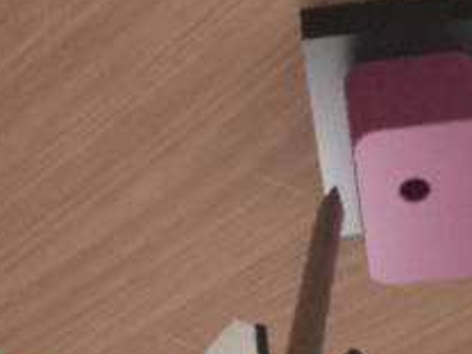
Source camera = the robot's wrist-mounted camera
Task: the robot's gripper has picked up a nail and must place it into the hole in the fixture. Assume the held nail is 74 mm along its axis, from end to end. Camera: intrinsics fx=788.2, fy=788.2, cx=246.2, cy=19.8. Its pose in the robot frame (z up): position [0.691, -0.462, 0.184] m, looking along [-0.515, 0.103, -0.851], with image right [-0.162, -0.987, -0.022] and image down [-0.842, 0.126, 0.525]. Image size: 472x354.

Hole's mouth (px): (414, 190)
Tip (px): (335, 187)
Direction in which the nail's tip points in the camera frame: [0.21, -0.39, 0.90]
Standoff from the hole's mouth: 15 mm
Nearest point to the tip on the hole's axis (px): (425, 237)
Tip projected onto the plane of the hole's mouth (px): (330, 141)
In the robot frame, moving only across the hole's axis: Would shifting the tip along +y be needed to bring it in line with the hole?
No
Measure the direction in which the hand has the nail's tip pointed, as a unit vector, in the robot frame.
[-0.17, -0.16, -0.97]
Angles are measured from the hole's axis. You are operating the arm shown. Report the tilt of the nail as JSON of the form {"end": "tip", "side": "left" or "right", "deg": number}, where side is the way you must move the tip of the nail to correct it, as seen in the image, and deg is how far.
{"end": "tip", "side": "left", "deg": 9}
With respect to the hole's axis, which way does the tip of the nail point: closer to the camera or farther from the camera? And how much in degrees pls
Farther, 10°
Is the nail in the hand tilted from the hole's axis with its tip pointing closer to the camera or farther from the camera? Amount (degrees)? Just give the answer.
Farther, 10°
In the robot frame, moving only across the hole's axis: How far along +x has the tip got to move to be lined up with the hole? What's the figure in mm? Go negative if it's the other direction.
-18
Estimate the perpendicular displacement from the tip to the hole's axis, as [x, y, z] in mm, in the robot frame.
[-18.2, -18.4, 0.0]
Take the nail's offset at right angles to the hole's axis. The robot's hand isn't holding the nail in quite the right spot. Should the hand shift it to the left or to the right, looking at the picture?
It should shift it to the right.
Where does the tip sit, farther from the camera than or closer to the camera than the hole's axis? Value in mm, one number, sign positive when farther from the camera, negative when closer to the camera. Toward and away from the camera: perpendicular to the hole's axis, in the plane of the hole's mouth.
-19
